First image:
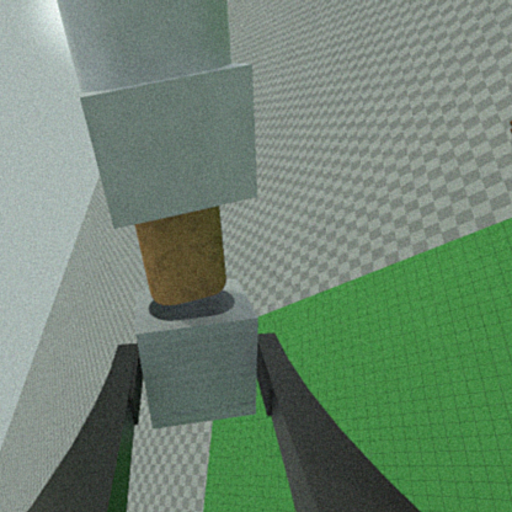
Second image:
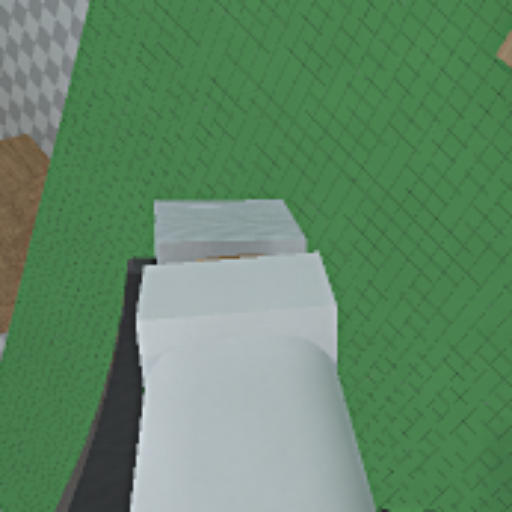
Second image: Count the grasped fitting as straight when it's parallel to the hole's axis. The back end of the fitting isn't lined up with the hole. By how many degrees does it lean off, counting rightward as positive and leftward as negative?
-5°

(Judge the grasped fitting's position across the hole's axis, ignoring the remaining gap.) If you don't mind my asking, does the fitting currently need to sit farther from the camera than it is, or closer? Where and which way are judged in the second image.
farther

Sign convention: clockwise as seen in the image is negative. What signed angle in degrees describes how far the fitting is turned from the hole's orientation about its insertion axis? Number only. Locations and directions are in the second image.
5

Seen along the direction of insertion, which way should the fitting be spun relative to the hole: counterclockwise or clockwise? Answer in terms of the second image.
It should be spun clockwise.

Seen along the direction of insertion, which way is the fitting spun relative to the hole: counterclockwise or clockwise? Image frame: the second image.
It's spun counterclockwise.
